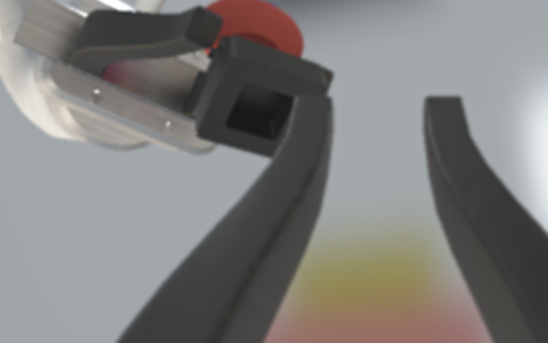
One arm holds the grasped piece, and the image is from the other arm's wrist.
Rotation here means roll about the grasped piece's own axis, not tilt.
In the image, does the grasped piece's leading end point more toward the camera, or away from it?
Toward
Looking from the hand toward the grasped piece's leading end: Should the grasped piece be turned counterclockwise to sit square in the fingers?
Yes
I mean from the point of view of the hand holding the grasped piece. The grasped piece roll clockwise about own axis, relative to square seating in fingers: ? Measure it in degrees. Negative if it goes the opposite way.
8
